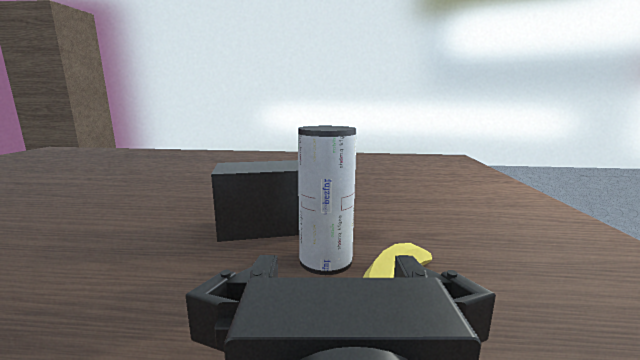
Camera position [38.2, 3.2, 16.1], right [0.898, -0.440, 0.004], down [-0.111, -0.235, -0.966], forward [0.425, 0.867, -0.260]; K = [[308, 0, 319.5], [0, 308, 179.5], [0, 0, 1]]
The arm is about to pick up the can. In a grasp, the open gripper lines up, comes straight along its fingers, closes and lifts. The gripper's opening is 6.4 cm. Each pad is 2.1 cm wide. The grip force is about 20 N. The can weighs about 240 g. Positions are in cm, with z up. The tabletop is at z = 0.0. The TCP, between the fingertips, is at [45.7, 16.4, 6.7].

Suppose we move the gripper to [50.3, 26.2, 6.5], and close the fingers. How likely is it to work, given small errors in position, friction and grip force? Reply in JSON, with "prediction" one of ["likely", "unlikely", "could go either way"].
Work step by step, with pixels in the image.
Open fingertips: [292, 207] and [363, 208]
Their height above the table: 6.5 cm
Way in: clear.
The fingers overlap it by 0.4 cm from their tips.
They only catch its edge, so the first finger pushes it aside.
Answer: {"prediction": "unlikely"}

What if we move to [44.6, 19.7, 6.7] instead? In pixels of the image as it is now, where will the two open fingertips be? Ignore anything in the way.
[244, 250] and [346, 251]

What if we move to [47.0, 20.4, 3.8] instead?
[277, 277] and [368, 277]
